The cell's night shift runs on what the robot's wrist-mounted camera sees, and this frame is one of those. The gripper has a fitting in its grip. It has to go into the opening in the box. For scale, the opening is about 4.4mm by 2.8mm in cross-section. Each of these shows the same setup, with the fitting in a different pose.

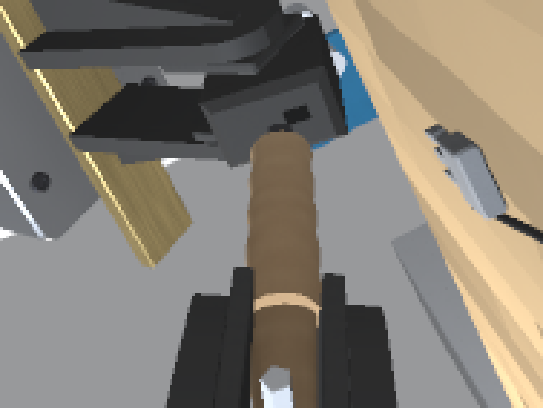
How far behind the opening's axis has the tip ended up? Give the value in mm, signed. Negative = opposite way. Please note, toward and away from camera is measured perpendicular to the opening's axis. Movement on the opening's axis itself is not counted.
1.0

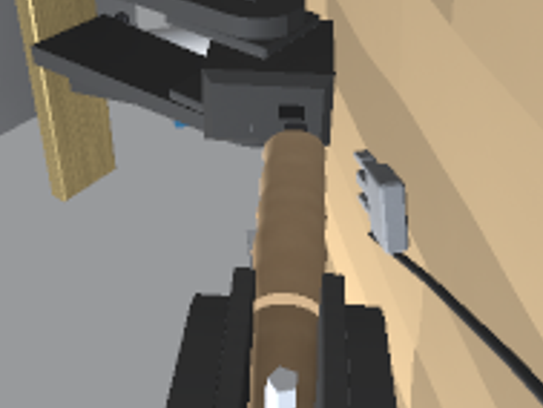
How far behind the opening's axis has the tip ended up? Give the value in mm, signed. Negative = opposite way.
1.2

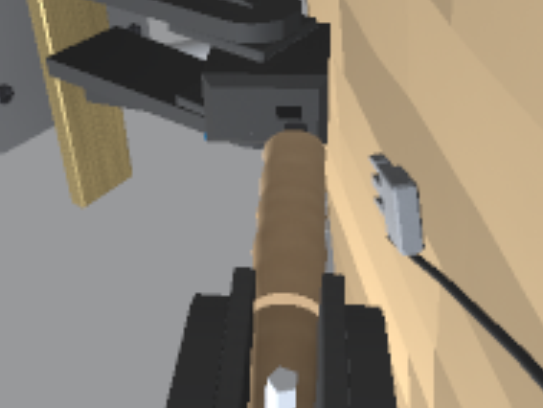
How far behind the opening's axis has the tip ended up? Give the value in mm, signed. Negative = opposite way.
-1.2

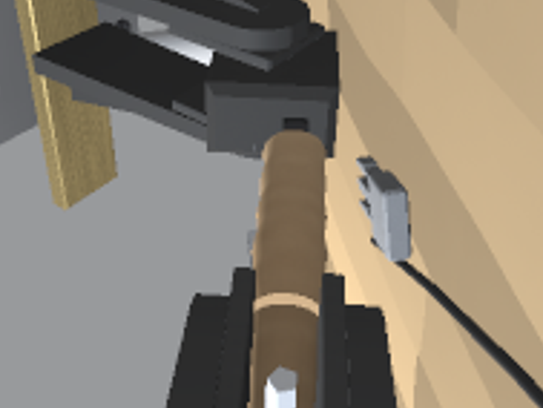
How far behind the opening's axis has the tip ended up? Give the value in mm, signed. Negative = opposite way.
0.0

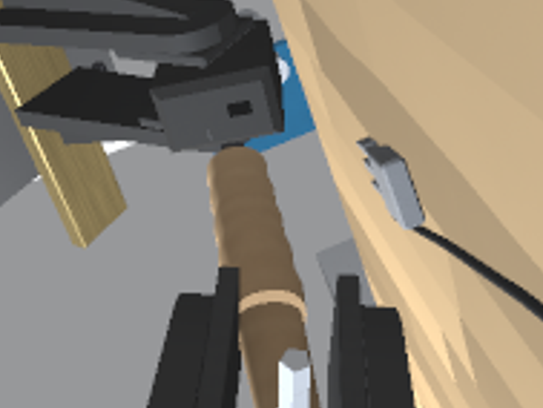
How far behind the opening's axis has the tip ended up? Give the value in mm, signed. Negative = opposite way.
1.3

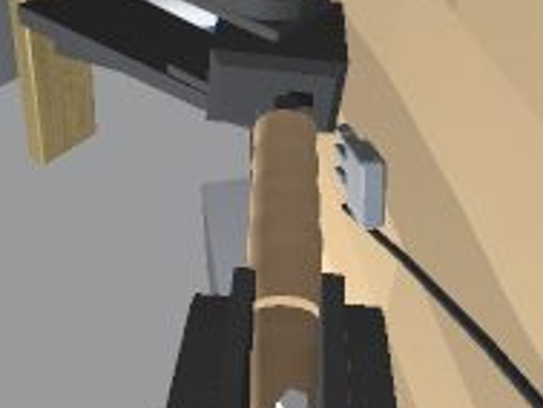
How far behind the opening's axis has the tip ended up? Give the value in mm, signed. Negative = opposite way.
-0.3

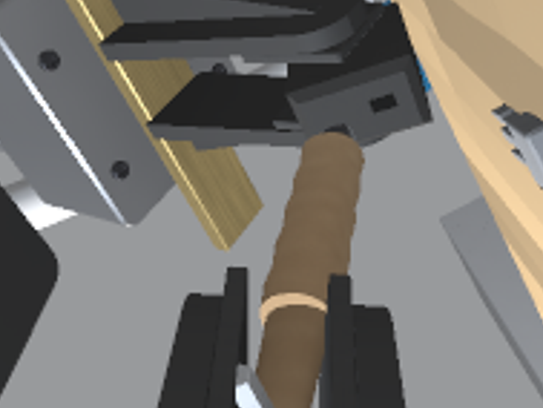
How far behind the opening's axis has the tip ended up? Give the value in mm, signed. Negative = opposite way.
0.1

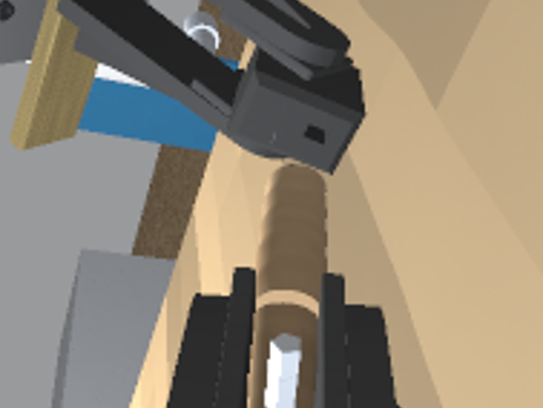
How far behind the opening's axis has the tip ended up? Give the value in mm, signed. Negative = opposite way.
0.8
